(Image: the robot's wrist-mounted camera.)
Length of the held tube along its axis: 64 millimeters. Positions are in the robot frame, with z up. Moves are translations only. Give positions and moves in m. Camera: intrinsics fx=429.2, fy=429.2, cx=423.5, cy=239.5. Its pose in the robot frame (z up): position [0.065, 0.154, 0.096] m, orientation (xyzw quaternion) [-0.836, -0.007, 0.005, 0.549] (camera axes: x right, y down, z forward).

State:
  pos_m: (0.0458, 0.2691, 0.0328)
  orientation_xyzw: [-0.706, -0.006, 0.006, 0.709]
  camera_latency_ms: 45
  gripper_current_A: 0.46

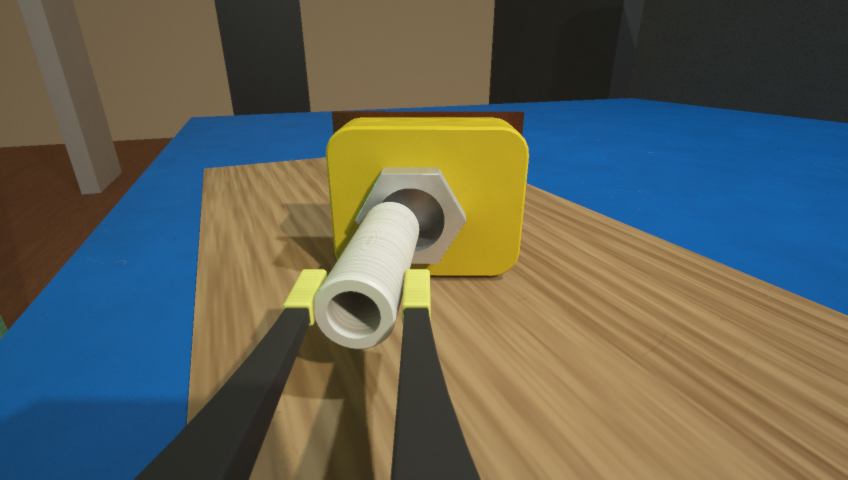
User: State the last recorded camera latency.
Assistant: 45 ms
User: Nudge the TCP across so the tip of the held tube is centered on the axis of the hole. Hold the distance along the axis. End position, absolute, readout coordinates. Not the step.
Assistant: (0.0533, 0.2691, 0.0344)
